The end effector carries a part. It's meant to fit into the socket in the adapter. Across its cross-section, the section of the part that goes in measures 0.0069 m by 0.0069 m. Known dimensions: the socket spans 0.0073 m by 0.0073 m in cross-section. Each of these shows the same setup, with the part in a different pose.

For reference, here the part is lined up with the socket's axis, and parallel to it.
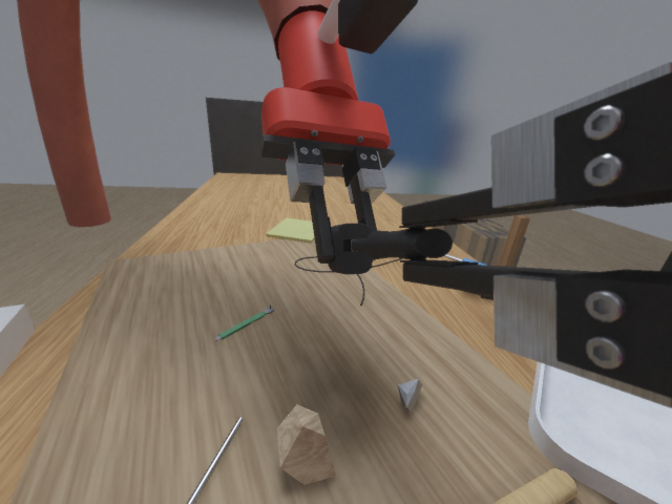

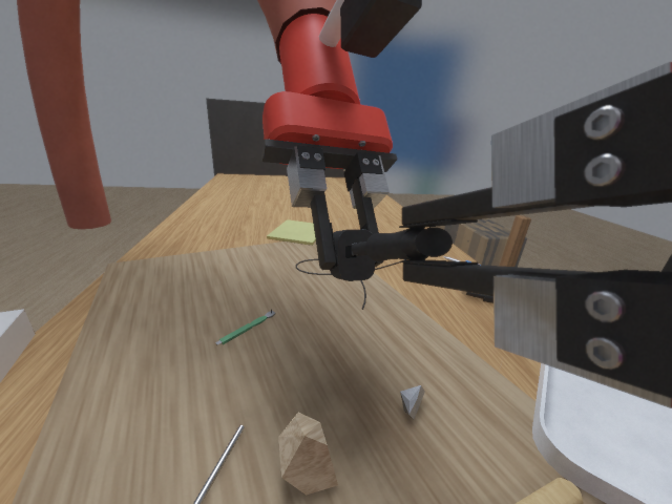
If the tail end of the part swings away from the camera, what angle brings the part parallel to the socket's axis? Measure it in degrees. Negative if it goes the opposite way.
0

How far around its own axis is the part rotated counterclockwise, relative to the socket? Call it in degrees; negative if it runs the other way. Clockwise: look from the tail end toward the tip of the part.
0
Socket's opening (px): (351, 251)
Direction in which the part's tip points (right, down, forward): [-0.38, 0.03, 0.93]

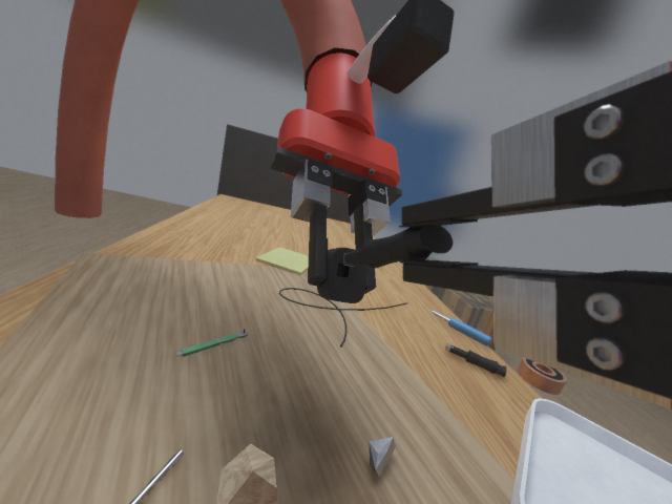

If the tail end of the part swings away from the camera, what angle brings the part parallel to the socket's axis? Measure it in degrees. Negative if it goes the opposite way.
-3

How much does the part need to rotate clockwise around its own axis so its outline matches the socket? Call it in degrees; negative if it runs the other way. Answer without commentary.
3
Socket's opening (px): (343, 270)
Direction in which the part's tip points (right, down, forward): [-0.47, 0.15, 0.87]

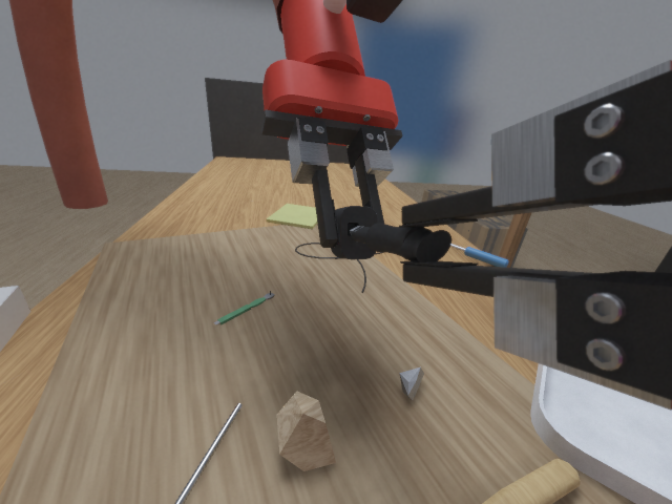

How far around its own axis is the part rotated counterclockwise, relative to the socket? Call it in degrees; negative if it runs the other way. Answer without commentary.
28
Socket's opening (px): (353, 229)
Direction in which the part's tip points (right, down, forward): [-0.38, -0.14, 0.91]
